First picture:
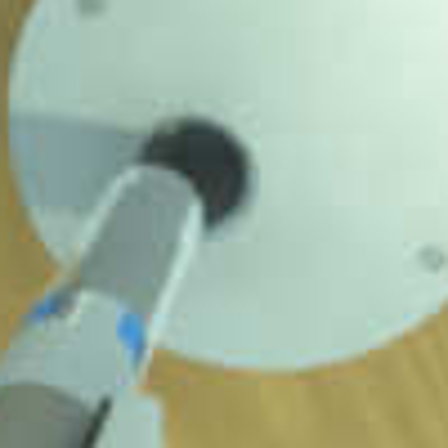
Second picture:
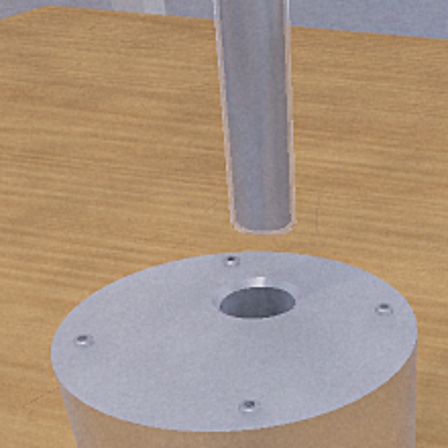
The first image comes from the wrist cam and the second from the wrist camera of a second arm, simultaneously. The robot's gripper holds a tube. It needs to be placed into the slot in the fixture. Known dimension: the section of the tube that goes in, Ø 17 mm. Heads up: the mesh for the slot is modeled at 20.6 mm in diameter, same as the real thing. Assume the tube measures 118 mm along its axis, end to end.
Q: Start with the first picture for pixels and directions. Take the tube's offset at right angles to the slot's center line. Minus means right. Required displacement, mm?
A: -5 mm
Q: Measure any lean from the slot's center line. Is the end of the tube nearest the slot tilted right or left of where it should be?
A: right
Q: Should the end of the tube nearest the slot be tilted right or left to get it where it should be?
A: left
